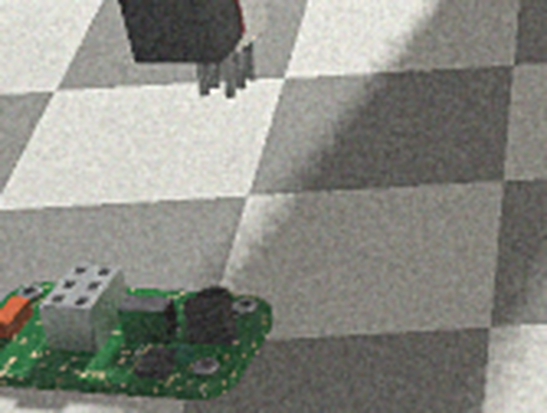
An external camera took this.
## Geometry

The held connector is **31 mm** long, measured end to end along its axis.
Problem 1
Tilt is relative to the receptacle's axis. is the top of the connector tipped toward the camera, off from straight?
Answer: no
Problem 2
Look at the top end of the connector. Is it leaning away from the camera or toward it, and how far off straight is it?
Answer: Away from the camera, 9 degrees
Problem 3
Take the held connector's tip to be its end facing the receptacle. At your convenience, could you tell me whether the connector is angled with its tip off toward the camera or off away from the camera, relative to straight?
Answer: Toward
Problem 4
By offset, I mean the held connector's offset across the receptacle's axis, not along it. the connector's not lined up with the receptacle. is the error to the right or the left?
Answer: to the right
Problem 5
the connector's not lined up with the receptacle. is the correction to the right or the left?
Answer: to the left
